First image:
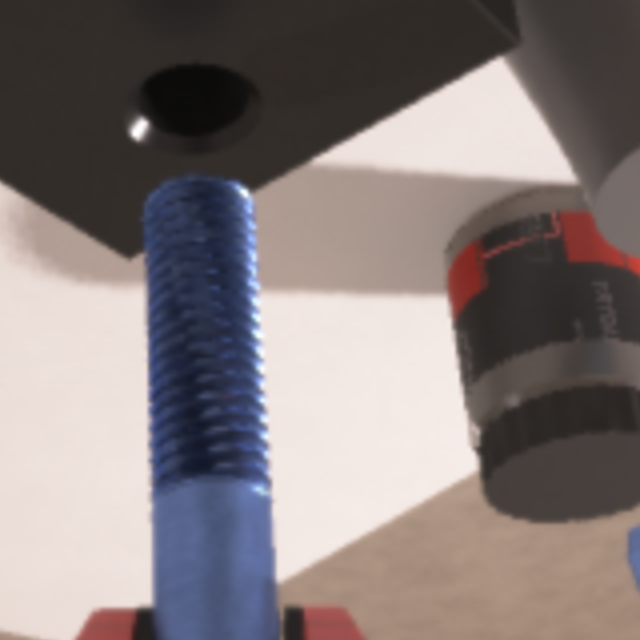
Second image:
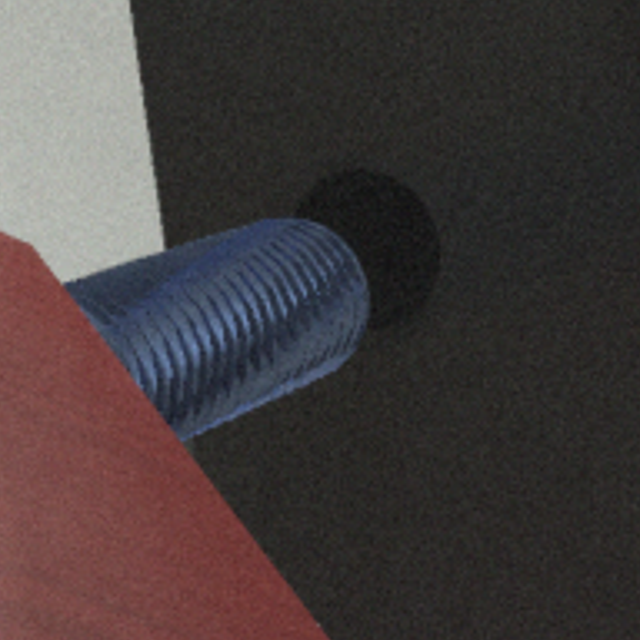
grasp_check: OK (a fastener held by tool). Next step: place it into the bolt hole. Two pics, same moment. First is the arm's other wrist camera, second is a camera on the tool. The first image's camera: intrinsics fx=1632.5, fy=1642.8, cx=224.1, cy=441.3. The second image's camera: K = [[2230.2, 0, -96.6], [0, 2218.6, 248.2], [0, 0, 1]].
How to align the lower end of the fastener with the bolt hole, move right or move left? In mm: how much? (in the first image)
Right, 0.2 mm
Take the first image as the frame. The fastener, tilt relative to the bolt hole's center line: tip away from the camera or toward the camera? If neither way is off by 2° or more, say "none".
none
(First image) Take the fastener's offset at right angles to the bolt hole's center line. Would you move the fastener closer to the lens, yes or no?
No
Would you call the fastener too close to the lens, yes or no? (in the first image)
Yes
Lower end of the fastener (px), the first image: x=198, y=206
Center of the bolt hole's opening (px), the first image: x=193, y=111
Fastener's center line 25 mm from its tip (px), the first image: x=205, y=357
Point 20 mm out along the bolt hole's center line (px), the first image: x=200, y=221
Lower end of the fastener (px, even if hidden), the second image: x=295, y=296
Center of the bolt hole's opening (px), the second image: x=354, y=252
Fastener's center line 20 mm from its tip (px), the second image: x=202, y=332
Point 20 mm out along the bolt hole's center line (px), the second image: x=269, y=284
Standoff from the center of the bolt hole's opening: 19.3 mm
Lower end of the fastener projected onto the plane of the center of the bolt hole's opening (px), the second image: x=376, y=265
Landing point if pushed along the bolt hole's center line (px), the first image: x=191, y=99
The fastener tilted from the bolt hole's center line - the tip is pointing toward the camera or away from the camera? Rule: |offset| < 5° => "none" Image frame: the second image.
none
